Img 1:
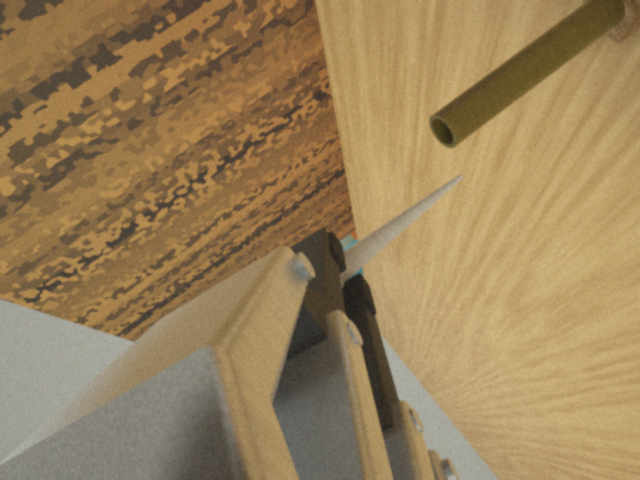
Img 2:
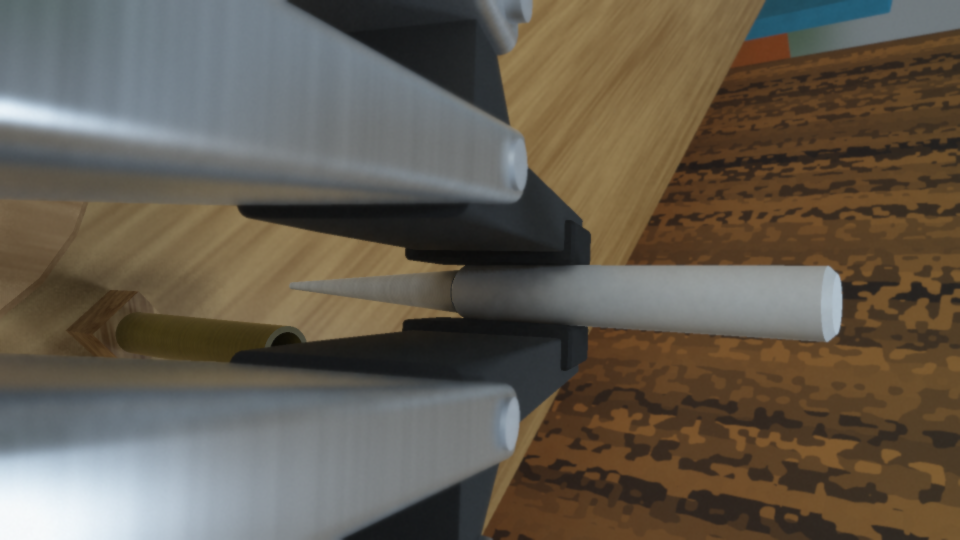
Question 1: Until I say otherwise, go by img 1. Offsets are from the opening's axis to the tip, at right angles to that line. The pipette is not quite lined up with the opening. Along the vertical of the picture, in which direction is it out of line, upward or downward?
Downward
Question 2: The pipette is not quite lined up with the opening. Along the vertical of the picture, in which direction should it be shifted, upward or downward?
Upward
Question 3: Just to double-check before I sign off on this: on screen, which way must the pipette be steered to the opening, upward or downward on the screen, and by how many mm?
Upward, 14 mm
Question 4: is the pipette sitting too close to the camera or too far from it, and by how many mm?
too far from the camera, 5 mm
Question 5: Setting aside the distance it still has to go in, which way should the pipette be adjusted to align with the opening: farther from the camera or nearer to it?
Nearer
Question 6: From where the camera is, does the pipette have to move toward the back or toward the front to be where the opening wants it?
front
